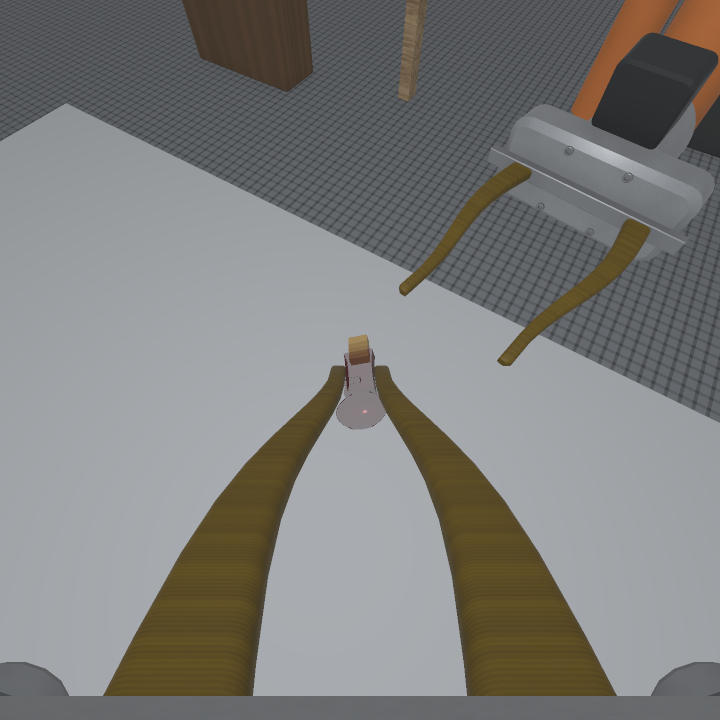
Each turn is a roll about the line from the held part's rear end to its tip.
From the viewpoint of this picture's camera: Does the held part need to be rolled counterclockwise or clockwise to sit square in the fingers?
clockwise
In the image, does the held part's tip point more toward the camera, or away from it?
away
